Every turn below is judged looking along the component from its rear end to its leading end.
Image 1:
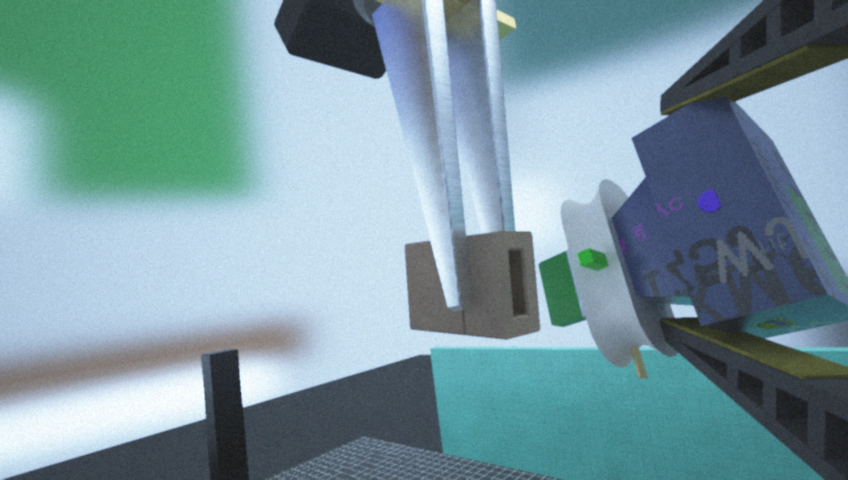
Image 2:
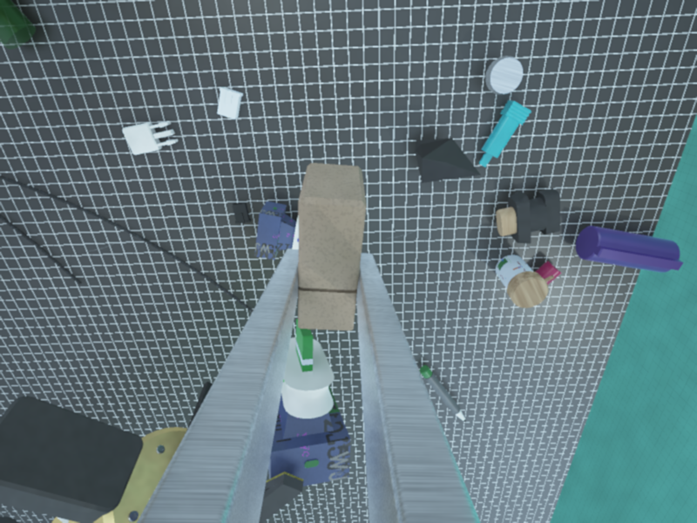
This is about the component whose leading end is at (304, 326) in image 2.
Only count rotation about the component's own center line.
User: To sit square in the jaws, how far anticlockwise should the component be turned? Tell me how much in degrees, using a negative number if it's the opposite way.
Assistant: 16
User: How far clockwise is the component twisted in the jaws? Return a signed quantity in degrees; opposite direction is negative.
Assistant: 16
